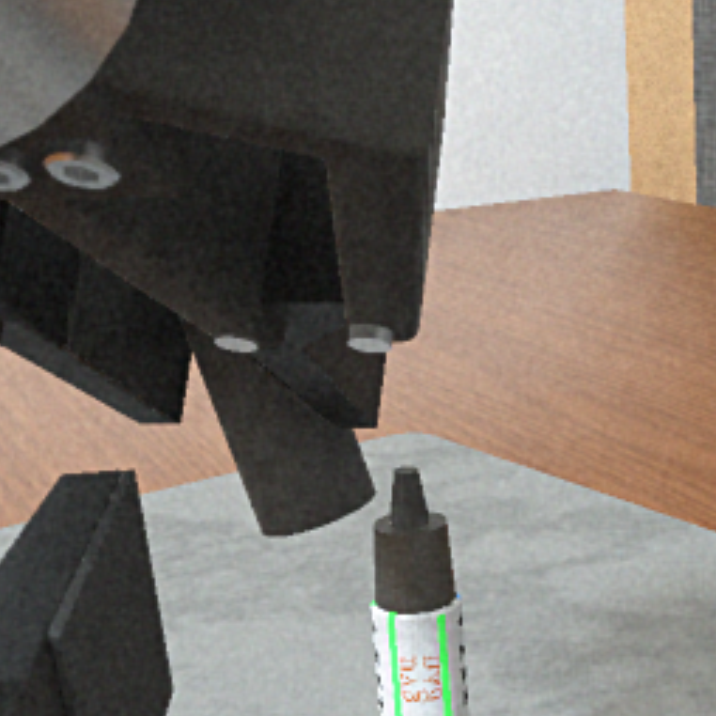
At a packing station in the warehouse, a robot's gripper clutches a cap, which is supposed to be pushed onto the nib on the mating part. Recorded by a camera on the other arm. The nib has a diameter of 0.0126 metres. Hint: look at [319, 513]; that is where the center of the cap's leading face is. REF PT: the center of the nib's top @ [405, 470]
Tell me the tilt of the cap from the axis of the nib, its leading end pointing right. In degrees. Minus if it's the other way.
15
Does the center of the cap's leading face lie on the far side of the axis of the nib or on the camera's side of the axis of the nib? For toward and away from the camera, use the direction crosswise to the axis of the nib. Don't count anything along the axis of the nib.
camera's side
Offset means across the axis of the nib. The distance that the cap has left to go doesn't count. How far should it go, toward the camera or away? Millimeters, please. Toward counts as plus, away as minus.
-27 mm
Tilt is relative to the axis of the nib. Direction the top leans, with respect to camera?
Away from the camera.
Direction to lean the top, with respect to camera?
Toward the camera.
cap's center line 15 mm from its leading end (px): [280, 409]
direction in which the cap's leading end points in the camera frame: [0.32, 0.92, 0.22]
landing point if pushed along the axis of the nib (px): [321, 534]
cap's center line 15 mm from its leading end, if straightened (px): [309, 405]
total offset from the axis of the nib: 30 mm
